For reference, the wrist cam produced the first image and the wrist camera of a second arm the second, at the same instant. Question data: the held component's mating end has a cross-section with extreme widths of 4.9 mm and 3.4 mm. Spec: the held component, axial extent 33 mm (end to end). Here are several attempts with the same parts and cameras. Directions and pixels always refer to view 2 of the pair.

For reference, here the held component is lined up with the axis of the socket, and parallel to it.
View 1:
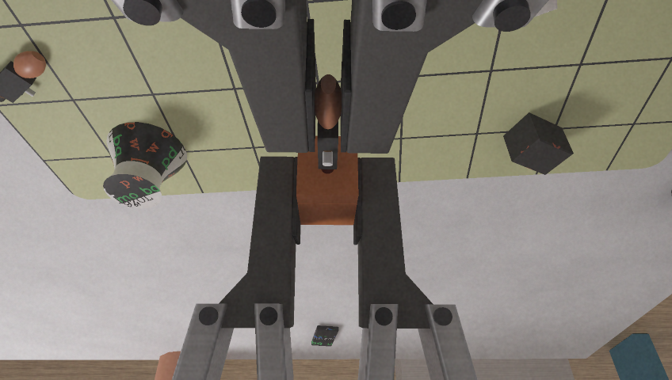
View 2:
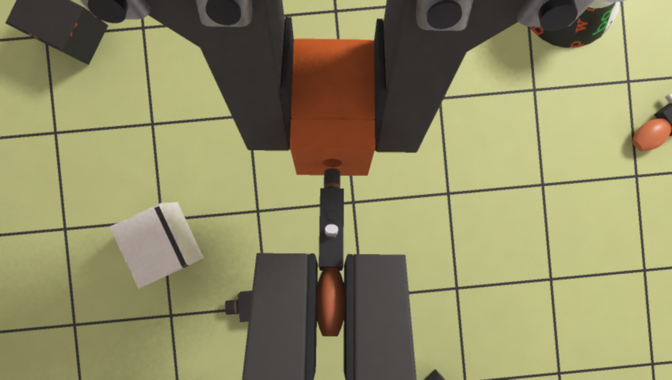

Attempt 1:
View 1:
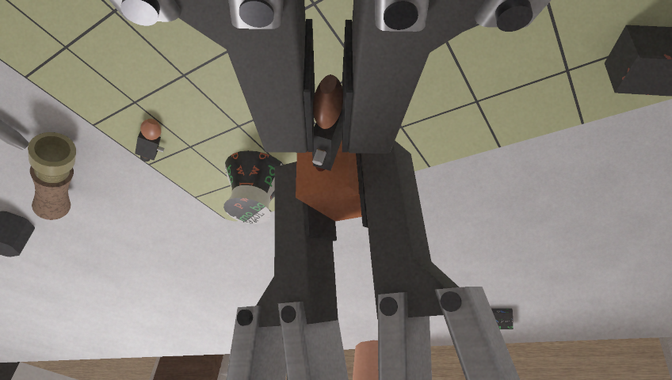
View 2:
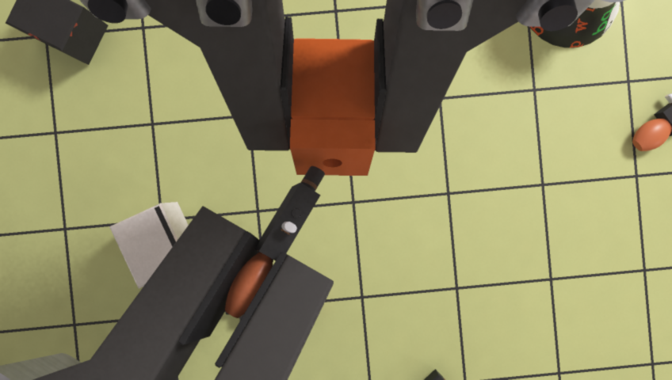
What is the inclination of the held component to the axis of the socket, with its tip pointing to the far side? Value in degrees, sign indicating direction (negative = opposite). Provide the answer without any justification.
-2
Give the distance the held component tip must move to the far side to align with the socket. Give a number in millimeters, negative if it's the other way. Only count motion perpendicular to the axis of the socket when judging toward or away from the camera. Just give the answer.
1
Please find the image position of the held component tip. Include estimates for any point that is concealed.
(317, 170)
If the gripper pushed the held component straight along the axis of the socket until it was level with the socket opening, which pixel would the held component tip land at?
(317, 160)

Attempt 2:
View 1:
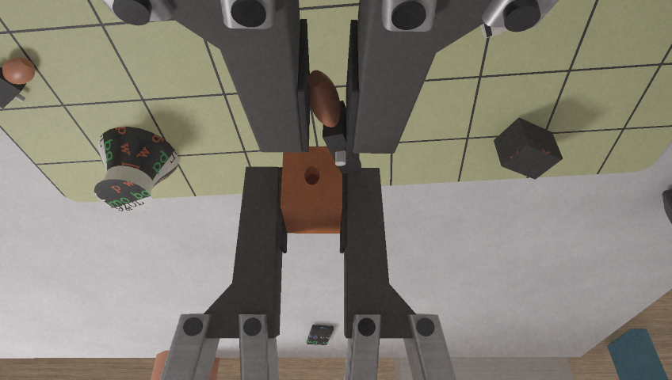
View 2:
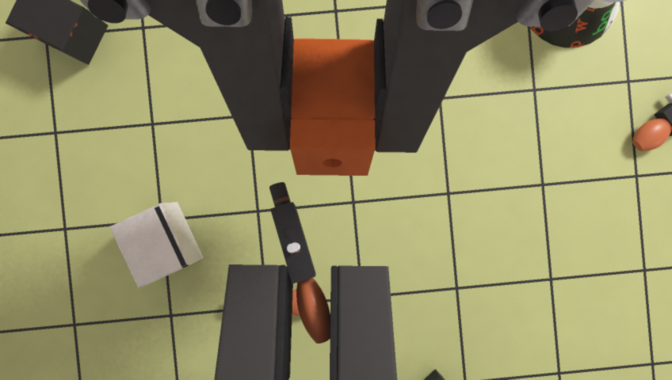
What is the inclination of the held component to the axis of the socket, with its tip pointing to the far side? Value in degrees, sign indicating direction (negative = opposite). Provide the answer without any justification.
-7
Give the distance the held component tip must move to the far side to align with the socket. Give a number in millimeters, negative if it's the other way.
-1
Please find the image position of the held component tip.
(277, 184)
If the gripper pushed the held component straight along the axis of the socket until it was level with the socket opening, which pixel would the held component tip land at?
(277, 162)

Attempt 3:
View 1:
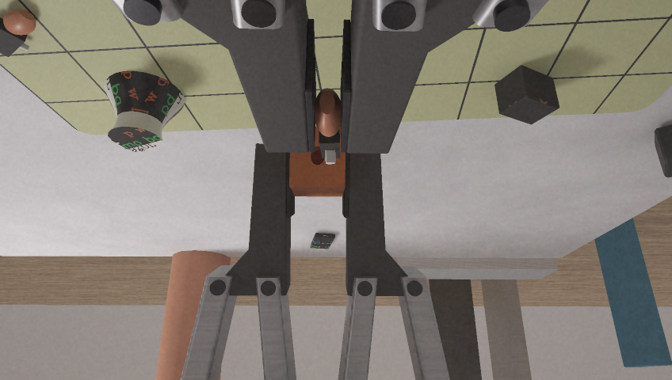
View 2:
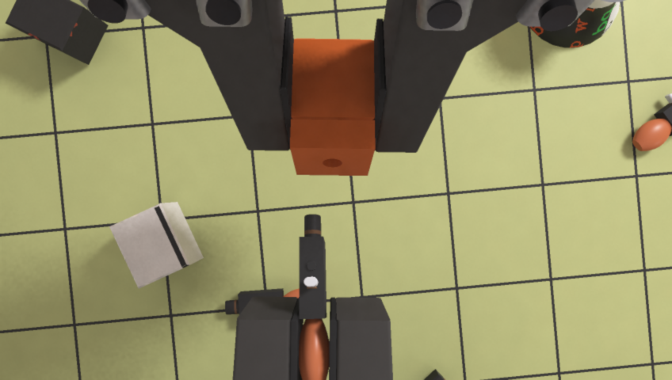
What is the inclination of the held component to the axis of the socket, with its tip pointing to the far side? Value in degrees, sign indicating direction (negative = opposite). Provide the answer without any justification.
0
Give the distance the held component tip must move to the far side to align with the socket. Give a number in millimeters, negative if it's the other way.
0
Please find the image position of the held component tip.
(312, 216)
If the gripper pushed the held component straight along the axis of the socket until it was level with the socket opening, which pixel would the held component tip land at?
(313, 163)

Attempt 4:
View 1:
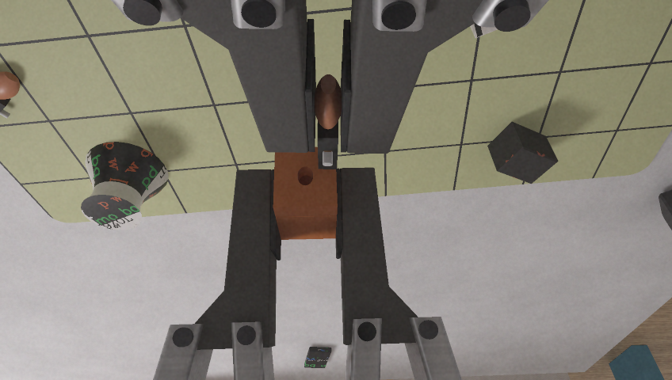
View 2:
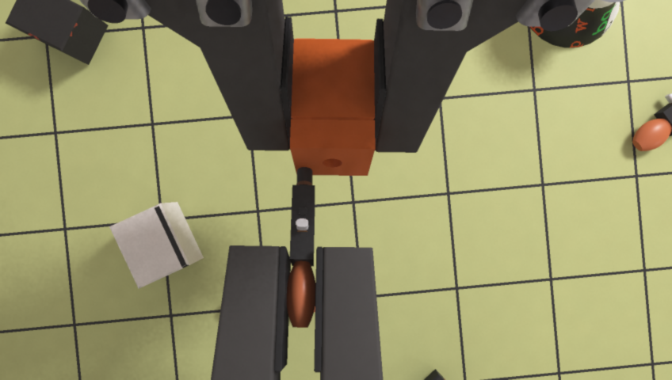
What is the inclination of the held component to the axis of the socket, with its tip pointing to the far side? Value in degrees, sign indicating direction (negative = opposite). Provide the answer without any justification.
3
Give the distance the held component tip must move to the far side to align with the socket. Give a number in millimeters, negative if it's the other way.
-4
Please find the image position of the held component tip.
(304, 170)
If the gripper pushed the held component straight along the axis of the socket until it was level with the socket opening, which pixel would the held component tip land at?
(304, 168)

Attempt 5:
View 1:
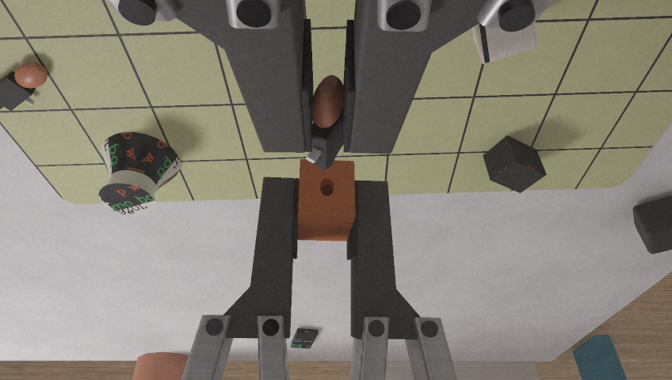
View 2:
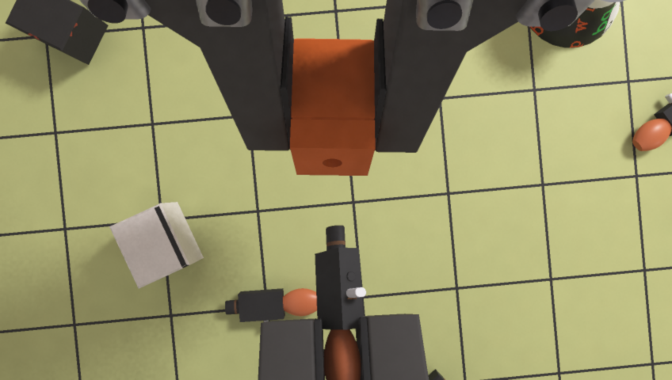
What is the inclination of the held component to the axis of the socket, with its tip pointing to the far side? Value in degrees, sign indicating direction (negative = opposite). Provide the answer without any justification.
0
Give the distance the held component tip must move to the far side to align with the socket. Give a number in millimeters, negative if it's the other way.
-1
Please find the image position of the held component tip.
(334, 227)
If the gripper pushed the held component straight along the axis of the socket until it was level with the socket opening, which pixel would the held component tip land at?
(335, 165)
